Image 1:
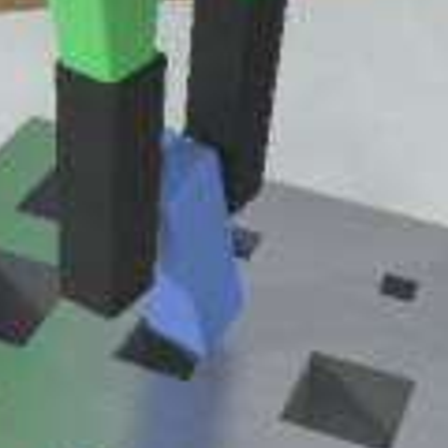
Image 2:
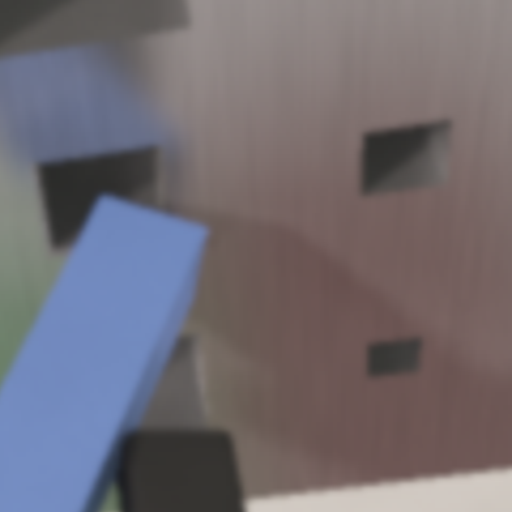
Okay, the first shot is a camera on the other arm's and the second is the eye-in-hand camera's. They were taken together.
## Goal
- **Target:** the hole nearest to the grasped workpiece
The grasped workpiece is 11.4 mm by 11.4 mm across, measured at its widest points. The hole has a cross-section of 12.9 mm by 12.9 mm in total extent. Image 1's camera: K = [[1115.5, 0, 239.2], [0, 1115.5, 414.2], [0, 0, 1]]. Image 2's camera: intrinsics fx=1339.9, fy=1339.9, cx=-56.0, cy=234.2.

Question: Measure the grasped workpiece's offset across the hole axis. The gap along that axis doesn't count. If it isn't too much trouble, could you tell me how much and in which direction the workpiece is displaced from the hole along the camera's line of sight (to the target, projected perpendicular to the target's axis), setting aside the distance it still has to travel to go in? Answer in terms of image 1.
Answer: 2.9 mm away from the camera
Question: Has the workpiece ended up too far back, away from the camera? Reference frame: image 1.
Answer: Yes
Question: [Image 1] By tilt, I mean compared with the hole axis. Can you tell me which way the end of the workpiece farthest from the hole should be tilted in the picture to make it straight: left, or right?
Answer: Right
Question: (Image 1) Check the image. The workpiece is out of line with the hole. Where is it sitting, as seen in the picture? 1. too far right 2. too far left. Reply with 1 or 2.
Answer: 1
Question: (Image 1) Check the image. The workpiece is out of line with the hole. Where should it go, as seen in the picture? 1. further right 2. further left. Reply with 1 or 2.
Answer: 2
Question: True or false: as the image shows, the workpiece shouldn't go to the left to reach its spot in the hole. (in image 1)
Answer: False
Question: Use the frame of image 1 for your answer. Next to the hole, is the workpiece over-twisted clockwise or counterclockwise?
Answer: clockwise
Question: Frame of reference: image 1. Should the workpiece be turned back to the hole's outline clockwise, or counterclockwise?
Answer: counterclockwise
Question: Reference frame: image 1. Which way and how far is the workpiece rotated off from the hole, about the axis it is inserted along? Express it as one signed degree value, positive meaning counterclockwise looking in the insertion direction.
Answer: -11°
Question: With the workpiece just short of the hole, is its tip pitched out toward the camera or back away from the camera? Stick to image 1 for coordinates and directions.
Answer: Back away from the camera
